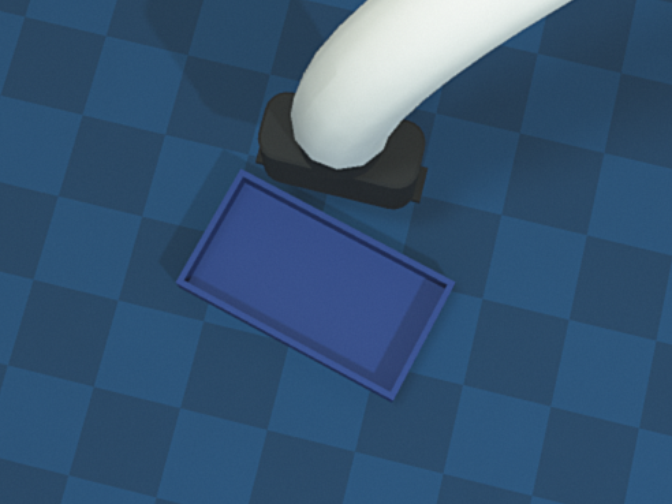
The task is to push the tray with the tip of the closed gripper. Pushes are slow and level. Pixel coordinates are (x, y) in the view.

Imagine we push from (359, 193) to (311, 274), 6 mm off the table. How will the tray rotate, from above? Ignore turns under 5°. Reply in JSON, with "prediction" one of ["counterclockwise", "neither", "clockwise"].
{"prediction": "counterclockwise"}
